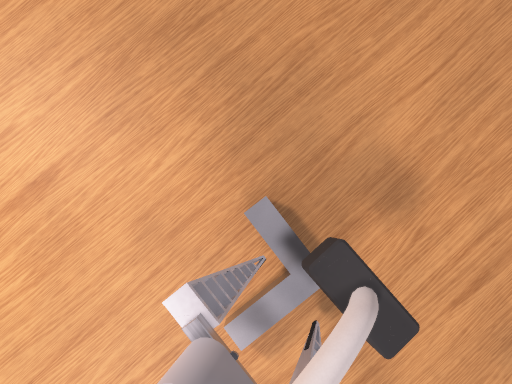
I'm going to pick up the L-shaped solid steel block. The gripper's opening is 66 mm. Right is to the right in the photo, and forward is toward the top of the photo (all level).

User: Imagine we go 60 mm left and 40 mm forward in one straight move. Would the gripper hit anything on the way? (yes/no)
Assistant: yes
